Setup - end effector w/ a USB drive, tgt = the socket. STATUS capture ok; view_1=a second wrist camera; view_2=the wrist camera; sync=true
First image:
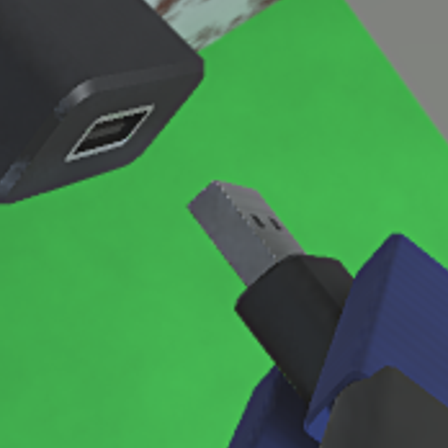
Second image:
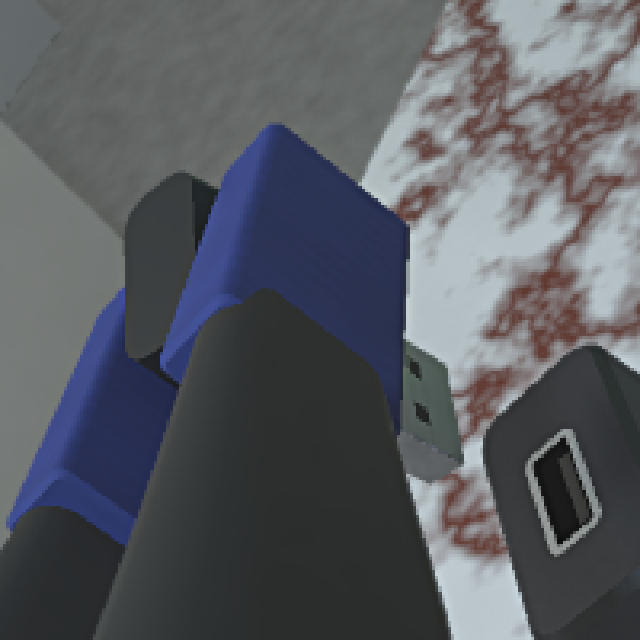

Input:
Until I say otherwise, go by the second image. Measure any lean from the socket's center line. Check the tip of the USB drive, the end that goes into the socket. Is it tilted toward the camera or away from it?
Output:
Away from it
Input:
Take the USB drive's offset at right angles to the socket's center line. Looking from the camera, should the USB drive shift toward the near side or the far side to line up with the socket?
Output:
Near side
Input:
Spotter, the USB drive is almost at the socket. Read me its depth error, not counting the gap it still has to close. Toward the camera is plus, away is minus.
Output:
-4 mm
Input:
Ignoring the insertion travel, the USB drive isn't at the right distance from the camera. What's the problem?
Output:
It's too far from the camera.
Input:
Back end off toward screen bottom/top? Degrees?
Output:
Toward screen bottom, 2°
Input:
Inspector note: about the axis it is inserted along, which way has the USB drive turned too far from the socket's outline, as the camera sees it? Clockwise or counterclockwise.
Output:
clockwise
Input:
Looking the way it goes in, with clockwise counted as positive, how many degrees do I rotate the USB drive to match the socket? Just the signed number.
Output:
-11
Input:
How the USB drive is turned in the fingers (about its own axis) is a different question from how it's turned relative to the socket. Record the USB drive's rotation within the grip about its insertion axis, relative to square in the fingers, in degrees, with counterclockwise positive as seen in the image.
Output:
-11°
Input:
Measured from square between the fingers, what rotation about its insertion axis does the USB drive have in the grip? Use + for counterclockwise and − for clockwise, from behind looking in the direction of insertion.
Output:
-11°
